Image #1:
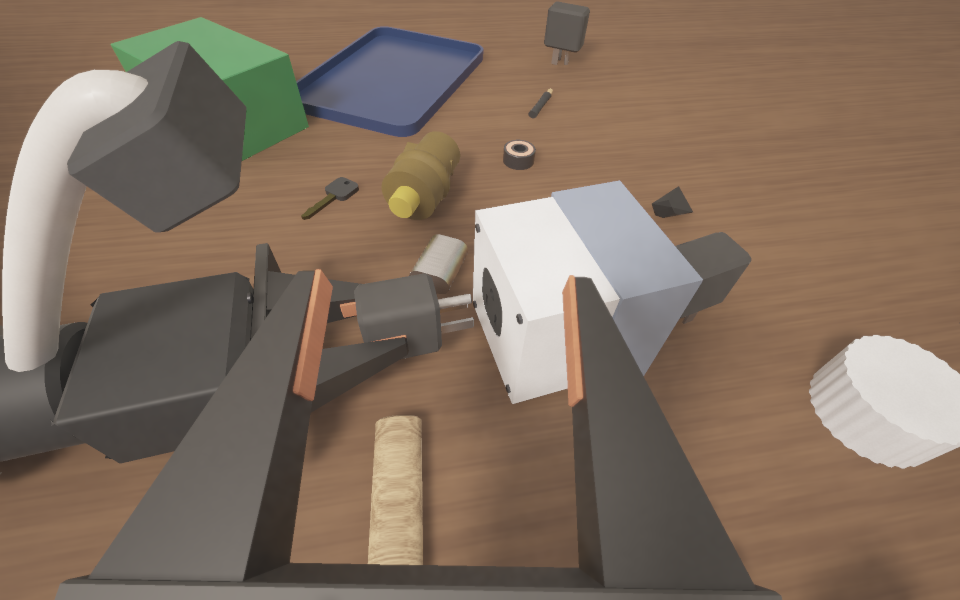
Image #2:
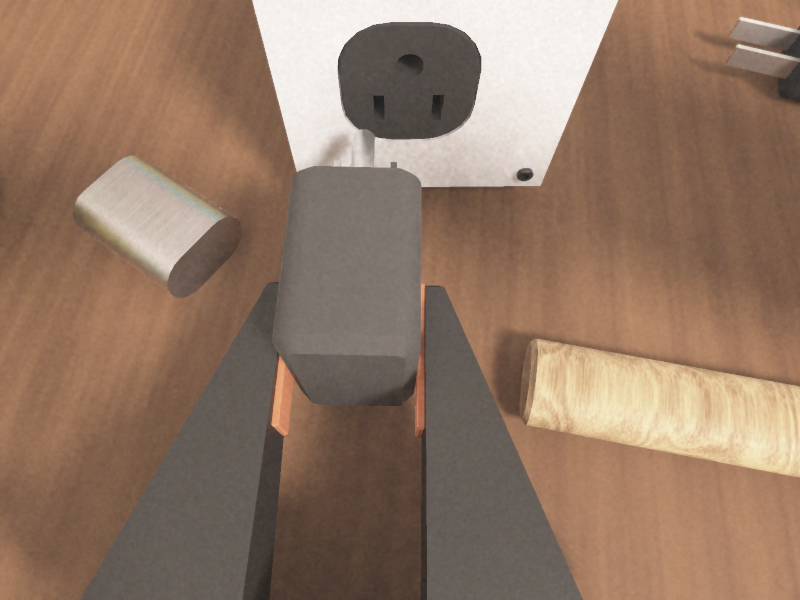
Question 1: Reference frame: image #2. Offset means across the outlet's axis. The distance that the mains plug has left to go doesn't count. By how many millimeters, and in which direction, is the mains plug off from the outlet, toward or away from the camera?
12 mm away from the camera
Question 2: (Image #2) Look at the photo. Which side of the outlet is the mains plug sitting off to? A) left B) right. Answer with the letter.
A
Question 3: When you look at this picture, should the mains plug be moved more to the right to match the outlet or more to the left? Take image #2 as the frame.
right
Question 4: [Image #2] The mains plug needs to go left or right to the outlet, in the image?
Right
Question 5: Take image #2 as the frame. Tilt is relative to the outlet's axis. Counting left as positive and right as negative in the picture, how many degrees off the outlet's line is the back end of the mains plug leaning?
2°
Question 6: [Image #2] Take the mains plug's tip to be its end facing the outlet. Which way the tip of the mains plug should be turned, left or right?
It should be turned to the left.
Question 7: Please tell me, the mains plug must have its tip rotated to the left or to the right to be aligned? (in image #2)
To the left.
